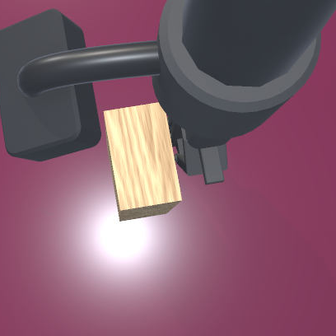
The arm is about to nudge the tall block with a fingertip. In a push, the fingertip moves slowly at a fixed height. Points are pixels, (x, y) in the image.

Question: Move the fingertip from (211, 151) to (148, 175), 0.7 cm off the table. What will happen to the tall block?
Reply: It slides along with almost no turn.

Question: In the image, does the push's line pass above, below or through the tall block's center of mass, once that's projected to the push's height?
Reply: Through it
